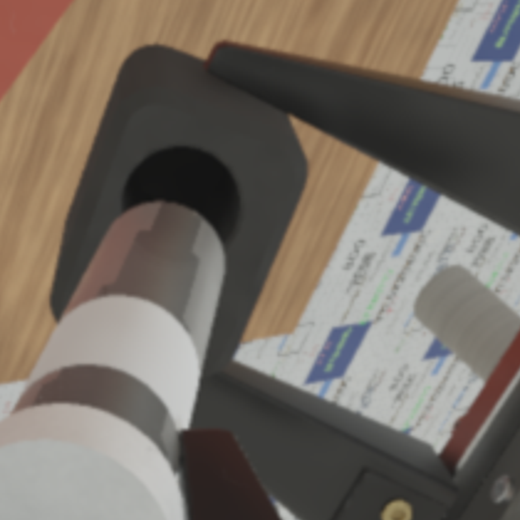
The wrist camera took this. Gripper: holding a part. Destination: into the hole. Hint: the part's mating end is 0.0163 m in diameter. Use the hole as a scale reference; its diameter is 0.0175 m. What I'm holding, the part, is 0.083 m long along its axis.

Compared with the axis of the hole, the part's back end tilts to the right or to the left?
Left
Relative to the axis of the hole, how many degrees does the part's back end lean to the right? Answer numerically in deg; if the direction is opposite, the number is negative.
-6.4
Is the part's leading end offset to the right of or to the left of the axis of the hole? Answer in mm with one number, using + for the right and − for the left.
-2.8
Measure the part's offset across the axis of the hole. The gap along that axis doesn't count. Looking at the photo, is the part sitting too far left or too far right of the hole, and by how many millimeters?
Too far left, 2.8 mm
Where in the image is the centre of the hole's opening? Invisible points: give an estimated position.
(180, 206)
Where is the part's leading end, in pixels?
(162, 261)
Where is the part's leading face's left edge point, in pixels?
(106, 259)
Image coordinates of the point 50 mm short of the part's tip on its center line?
(109, 401)
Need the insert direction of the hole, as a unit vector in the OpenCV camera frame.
[0.02, -0.39, 0.92]
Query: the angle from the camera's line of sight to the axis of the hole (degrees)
14.5°
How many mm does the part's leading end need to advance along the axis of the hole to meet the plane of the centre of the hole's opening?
Unclear from nearly end-on: about 6 to 29 mm. A look from the side would help.
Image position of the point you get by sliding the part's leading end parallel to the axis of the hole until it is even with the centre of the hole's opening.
(161, 209)
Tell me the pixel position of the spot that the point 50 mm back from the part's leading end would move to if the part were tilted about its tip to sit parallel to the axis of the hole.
(165, 405)
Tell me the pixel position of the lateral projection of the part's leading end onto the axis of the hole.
(183, 258)
